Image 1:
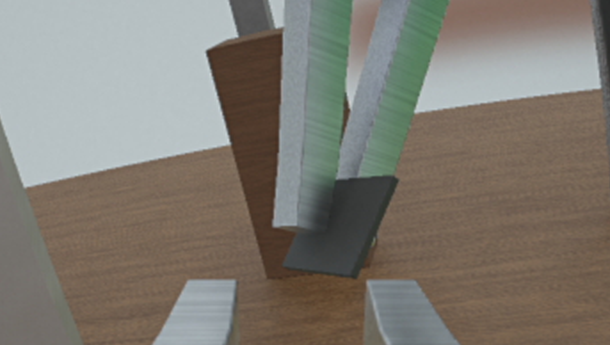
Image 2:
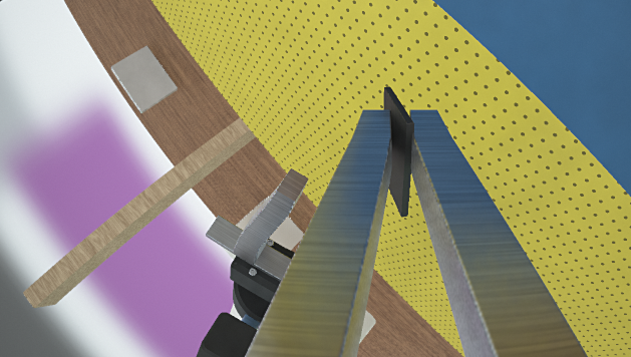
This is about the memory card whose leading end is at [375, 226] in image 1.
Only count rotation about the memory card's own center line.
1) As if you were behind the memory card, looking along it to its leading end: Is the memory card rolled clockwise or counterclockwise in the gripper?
Counterclockwise
